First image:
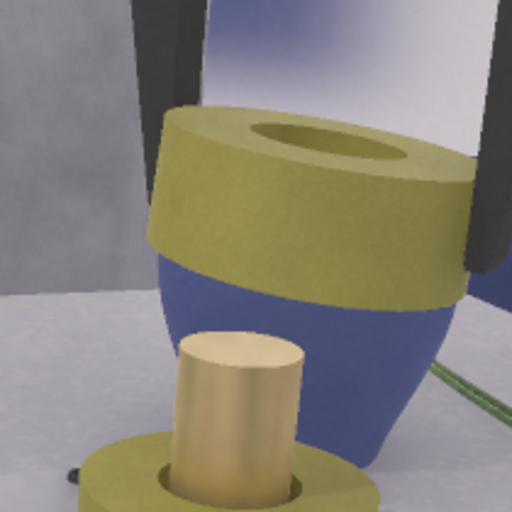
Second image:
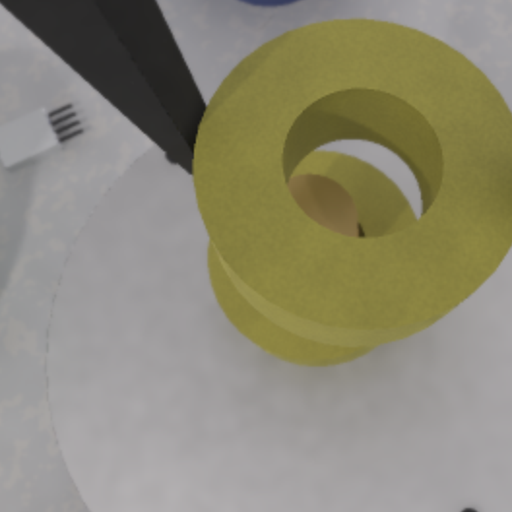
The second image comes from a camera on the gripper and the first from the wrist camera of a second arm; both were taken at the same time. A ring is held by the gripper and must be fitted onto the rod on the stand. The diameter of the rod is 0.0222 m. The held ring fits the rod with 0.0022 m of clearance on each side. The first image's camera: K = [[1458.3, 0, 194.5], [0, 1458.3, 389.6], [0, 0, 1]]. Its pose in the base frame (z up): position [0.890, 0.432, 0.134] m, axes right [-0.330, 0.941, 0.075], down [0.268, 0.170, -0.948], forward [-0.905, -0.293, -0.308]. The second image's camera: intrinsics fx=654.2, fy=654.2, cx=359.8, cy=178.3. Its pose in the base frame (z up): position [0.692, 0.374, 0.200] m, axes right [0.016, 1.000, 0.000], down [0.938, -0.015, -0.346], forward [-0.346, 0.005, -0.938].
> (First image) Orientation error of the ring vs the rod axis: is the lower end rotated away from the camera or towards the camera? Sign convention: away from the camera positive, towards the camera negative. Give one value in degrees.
0

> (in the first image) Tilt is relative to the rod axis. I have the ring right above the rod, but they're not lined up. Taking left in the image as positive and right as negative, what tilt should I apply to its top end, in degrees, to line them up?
5°

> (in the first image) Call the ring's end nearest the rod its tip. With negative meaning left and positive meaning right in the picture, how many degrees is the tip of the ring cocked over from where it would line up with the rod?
-5°

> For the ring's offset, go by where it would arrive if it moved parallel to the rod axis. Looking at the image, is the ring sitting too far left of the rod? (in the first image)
No

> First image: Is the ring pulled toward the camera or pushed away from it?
pulled

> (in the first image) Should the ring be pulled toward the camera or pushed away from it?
pushed

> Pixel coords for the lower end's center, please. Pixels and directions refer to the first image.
(305, 261)

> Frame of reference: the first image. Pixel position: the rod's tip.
(241, 348)

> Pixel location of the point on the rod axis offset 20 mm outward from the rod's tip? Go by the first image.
(251, 238)

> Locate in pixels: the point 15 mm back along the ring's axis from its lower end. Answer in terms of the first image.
(321, 175)

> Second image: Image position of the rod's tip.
(307, 220)

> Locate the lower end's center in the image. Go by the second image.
(353, 201)

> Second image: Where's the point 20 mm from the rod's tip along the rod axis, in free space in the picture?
(299, 191)

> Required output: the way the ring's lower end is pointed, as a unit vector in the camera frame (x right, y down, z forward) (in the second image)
[-0.09, 0.36, 0.93]

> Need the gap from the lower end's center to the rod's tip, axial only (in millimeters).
18

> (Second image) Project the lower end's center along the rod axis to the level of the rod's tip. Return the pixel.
(354, 226)

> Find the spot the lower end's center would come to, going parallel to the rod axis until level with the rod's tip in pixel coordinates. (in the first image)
(295, 360)
